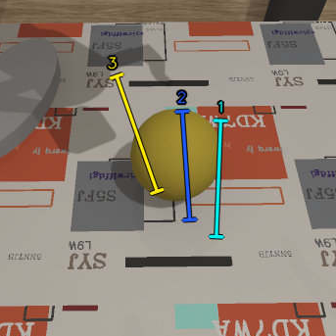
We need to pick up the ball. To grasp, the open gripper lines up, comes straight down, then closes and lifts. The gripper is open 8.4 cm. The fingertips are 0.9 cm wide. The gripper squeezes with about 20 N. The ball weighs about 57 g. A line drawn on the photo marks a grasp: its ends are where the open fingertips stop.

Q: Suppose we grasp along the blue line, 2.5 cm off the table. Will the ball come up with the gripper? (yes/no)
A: yes
